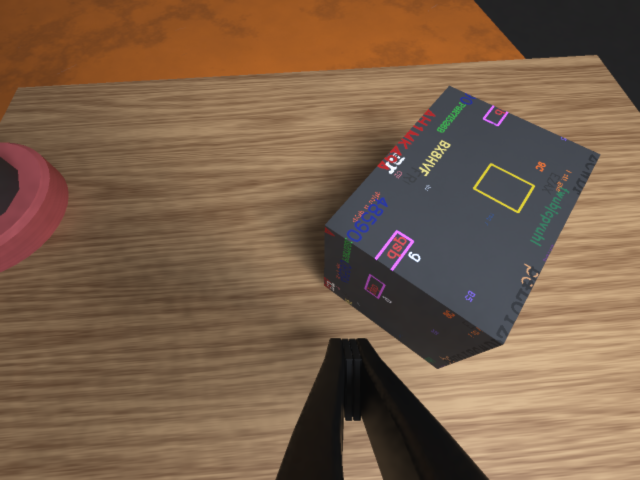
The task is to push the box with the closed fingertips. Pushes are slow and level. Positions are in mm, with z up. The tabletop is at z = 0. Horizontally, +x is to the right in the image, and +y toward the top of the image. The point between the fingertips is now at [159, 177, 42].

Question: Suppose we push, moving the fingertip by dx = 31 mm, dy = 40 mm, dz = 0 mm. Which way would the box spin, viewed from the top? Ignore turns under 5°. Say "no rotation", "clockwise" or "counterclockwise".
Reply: no rotation

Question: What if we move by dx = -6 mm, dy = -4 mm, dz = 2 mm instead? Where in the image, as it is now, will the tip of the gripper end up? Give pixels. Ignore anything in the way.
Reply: [332, 375]

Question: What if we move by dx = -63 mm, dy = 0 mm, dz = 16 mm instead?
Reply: [170, 358]

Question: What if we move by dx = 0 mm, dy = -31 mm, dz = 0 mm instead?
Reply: [351, 458]

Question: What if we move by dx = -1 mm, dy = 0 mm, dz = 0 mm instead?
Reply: [344, 364]

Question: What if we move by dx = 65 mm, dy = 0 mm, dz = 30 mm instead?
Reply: [564, 351]

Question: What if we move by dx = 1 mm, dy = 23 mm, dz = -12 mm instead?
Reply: [346, 314]
